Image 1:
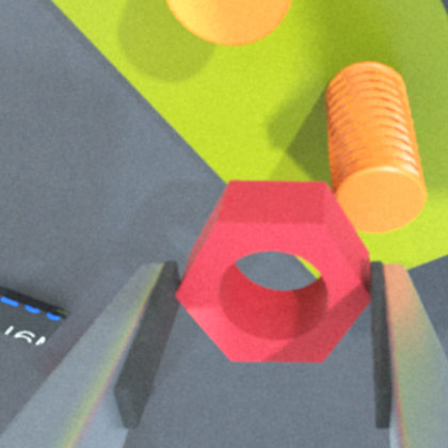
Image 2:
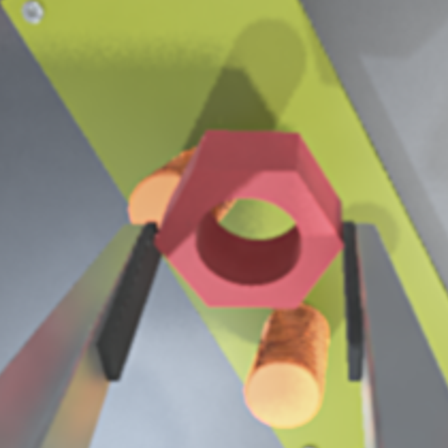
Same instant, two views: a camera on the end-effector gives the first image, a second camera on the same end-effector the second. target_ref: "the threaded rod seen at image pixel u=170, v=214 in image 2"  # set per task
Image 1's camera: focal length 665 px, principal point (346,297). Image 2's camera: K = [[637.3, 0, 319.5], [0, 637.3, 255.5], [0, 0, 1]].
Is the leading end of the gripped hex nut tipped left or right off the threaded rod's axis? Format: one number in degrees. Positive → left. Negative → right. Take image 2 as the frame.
3.5

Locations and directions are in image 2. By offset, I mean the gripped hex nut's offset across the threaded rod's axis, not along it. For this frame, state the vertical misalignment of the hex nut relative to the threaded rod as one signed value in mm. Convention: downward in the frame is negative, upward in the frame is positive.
+4 mm

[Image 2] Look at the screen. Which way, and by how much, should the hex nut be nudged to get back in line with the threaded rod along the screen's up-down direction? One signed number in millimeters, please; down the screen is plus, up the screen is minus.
+4 mm

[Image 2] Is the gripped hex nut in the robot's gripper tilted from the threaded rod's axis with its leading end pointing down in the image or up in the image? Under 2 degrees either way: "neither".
Up
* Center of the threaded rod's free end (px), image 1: (379,203)
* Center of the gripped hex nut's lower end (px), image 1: (280,249)
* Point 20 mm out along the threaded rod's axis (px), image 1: (392,298)
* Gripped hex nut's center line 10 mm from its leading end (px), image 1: (275,284)
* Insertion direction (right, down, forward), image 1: [-0.06, -0.80, 0.60]
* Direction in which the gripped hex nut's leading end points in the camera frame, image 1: [0.00, -0.59, 0.81]
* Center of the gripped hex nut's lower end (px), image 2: (255,199)
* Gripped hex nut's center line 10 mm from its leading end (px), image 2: (250,231)
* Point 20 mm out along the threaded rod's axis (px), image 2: (133,248)
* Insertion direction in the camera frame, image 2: [0.06, -0.33, 0.94]
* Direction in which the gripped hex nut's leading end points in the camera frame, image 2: [0.00, -0.59, 0.81]
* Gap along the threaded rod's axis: 5 mm
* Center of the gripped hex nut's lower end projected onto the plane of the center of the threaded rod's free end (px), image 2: (260,191)
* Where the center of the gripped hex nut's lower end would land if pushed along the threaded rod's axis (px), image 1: (280,226)
